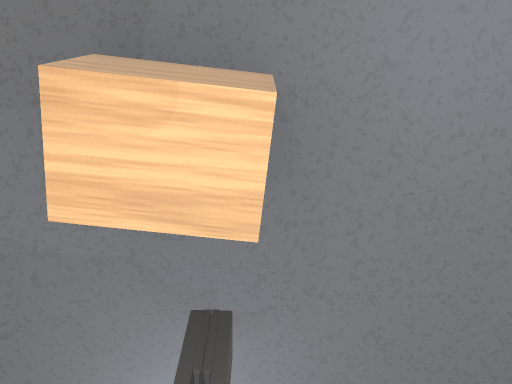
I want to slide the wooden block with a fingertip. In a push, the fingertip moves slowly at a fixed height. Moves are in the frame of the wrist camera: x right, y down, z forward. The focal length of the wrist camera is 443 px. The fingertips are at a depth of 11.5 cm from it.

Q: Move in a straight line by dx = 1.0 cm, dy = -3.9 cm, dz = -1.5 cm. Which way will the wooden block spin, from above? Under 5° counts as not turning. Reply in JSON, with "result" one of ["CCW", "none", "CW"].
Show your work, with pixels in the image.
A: The push goes from (212, 332) to (250, 181).
In the image, it goes mostly up.
The center of mass is at (169, 141). Projected to the push's height, it's at (173, 137).
The push's line passes right of the center of mass.
Pushing up, right of the center of mass, turns it counterclockwise.
Answer: {"result": "CCW"}

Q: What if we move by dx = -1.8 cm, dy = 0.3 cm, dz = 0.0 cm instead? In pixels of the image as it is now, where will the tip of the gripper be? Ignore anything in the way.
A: (143, 344)
